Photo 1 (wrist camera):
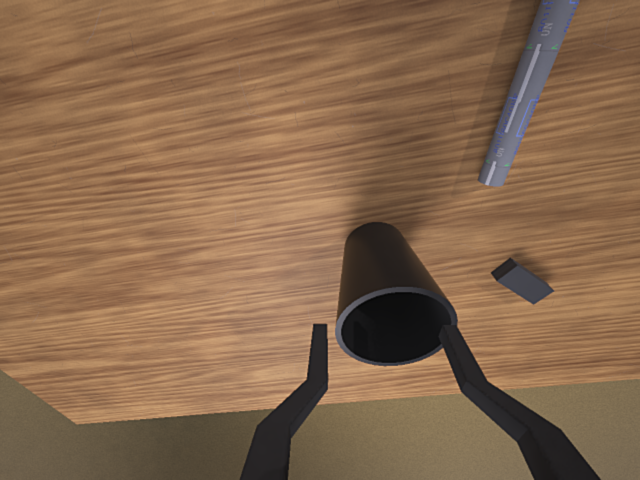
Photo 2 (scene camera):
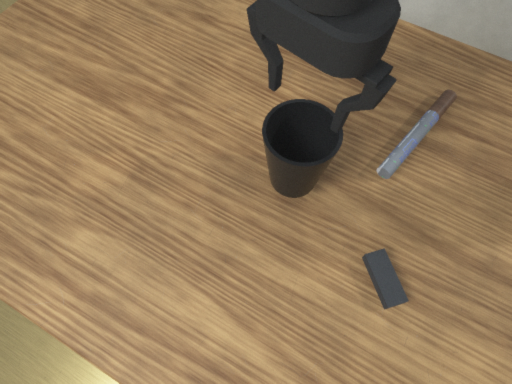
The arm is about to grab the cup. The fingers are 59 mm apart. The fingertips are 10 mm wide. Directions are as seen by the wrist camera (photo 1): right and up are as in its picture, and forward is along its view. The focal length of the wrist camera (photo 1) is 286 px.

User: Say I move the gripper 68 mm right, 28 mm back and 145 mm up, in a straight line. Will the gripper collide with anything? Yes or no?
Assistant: No

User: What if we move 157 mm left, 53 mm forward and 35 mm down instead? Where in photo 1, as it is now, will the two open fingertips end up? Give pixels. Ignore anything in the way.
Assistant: (104, 355) and (187, 356)

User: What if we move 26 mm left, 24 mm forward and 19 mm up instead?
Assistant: (282, 286) and (380, 288)

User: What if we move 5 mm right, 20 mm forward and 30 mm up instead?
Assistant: (335, 269) and (434, 270)

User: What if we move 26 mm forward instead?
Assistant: (326, 316) and (422, 317)
